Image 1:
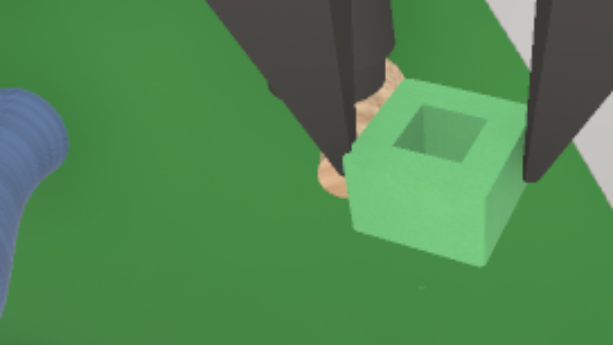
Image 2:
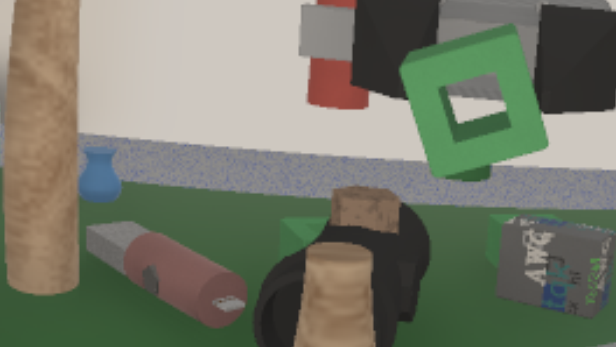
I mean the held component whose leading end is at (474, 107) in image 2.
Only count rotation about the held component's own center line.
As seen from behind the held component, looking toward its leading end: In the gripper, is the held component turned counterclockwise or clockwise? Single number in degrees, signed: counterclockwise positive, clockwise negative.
-21
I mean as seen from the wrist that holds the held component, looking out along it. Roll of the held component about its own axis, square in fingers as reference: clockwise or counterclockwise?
Clockwise
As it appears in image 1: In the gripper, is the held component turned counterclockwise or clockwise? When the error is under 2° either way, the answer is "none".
Clockwise
